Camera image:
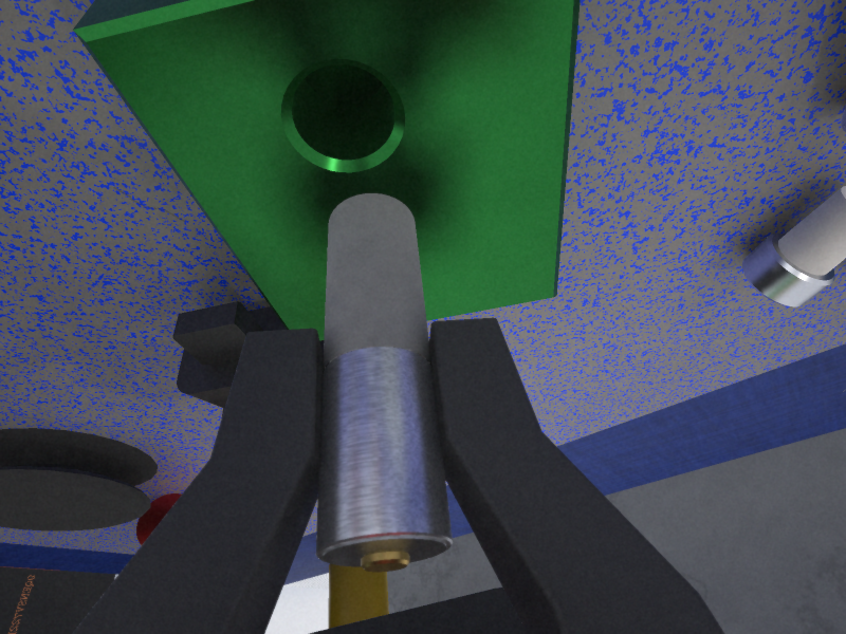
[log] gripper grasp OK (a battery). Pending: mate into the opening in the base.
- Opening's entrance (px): (344, 121)
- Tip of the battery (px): (372, 226)
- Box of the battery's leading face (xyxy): [328, 191, 414, 256]
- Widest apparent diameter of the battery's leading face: 86 px
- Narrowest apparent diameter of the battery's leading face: 64 px
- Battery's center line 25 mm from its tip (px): (377, 352)
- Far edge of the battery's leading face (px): (372, 256)
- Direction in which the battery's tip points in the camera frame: [-0.09, -0.80, 0.60]
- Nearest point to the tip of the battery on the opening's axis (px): (344, 162)
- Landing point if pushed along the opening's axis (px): (369, 185)
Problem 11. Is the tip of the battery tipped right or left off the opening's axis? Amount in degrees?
1 deg right
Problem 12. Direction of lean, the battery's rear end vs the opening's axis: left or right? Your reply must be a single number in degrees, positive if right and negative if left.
-1
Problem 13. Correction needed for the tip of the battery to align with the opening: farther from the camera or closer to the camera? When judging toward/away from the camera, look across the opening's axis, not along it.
Closer
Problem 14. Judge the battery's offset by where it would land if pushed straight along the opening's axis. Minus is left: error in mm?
3.9 mm
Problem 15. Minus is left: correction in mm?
-3.9 mm
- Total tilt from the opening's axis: 1 deg
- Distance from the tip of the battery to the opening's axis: 13.0 mm
